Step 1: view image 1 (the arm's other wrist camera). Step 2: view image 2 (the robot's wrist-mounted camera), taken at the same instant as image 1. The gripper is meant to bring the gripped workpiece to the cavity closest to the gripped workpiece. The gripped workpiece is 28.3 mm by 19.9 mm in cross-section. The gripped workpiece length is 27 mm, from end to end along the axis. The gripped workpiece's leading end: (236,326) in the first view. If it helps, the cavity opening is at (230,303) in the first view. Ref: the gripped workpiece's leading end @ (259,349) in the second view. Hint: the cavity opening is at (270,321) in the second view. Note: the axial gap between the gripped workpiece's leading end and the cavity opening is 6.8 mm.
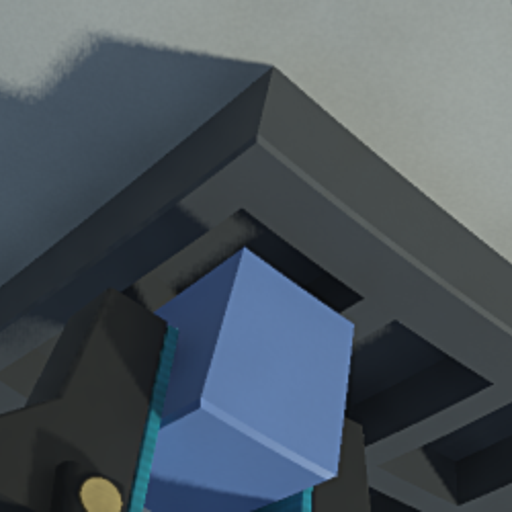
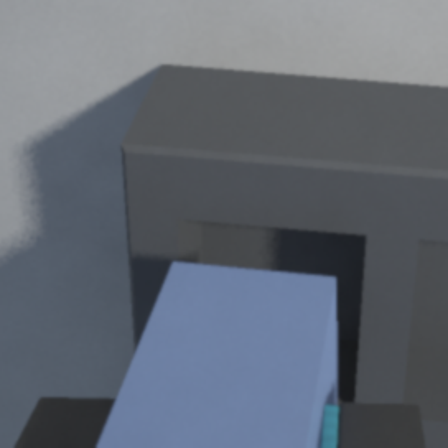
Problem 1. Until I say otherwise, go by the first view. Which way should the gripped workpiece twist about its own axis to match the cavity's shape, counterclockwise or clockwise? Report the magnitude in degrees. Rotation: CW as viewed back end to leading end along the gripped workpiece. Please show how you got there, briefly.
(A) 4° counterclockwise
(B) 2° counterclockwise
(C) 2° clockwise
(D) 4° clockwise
Across its leading end, its midline runs from (186,292) to (284,358)
Matched to the cavity, that would run from (188,291) to (282,359)
So it's rolled about 2° counterclockwise
Final answer: C
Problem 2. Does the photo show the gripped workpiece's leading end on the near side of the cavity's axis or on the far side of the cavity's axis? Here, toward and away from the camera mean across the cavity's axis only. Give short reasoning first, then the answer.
The first view: leading end at (236,326), cavity at (230,303)
The second view: leading end at (259,349), cavity at (270,321)
Let g be the gap along the axis, d the offset away from the first view's camera, and s the offset to the right in the first view
s ≈ 1.6 mm
In the first view it looks 3.3 mm out along the axis: 0.75 g + 0.66 d - 0.01 s = 3.3
In the second view it looks -0.6 mm across the axis (right is positive): 0.66 d + 0.75 s = -0.6
Solving: g = 6.8 mm, d = -2.7 mm
Final answer: near side
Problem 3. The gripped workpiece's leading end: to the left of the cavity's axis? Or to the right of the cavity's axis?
right
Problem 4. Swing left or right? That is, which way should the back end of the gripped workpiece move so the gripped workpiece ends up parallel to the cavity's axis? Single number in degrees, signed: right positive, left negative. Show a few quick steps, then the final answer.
Leading end at (236,326)
20 mm back along its center line: (207,435)
If it were straight, that would be at (214,438)
The difference has a component of 7.4 px left
At about 7.95 px/mm, that's 7.4 / 7.95 = 0.9 mm
Its back end leans asin(0.9 / 20) = 3° that way, so its leading end points right
Final answer: 3
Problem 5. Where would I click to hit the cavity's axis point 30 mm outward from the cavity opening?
(196,465)
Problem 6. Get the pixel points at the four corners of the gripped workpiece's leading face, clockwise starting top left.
(134,328), (246,249), (347,320), (228,390)
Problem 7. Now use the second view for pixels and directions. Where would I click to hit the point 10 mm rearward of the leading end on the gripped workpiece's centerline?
(239,427)
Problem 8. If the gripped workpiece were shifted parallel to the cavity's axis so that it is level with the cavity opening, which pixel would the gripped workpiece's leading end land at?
(268,304)
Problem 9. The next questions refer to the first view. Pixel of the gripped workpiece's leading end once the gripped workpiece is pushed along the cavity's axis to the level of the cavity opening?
(243,294)
